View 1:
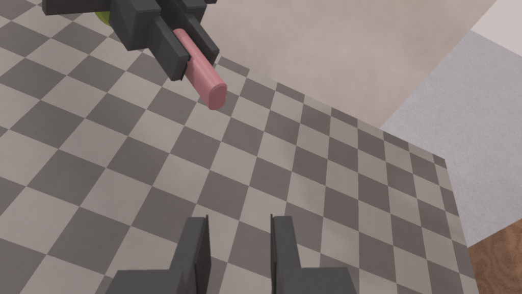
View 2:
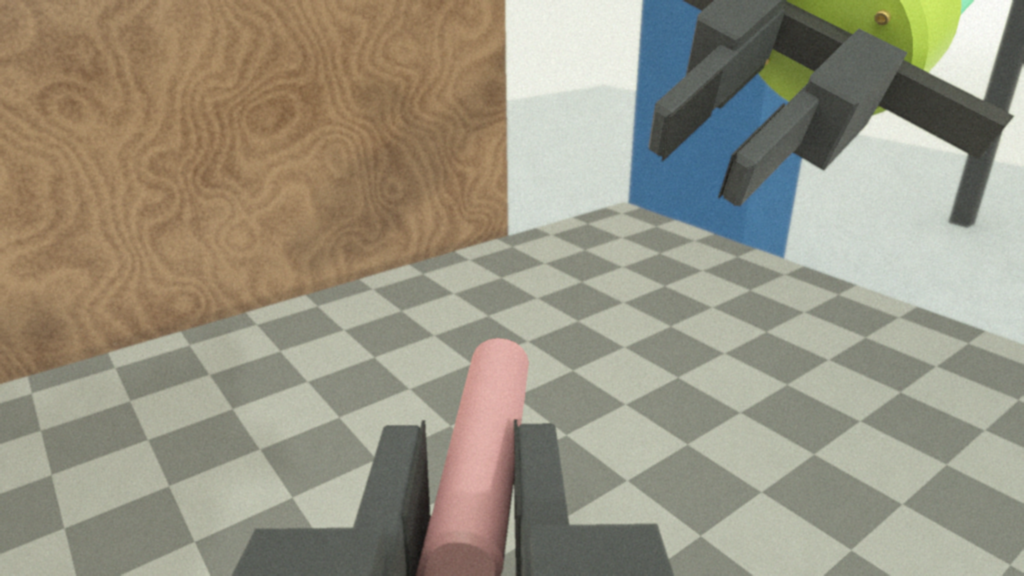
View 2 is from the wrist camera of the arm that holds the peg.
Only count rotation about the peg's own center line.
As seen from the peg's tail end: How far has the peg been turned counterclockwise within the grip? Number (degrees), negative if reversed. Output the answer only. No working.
-14
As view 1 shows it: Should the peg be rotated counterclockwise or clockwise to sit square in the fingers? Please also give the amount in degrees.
Clockwise, 14°
